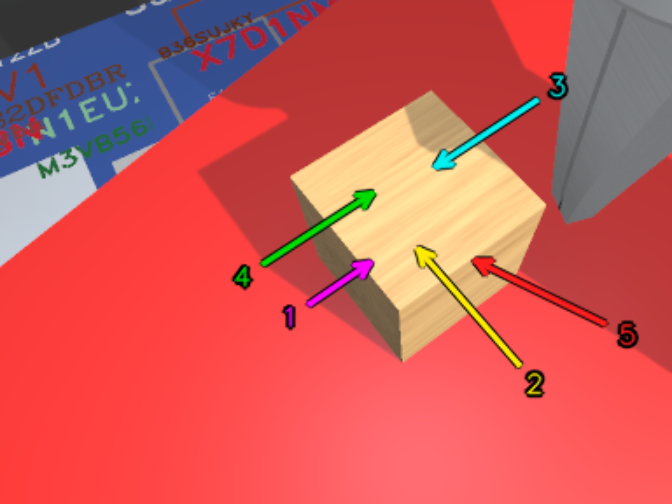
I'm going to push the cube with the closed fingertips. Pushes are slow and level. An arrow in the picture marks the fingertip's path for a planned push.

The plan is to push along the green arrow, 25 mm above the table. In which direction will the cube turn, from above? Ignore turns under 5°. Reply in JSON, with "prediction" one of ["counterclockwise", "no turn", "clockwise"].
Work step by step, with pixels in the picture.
The push goes from [263, 263] to [372, 193].
In the picture, it goes mostly right.
The center of mass is at [416, 234]. Projected to the push's height, it's at [415, 238].
The push's line passes above the center of mass.
Pushing right, above the center of mass, turns it clockwise.
Answer: {"prediction": "clockwise"}
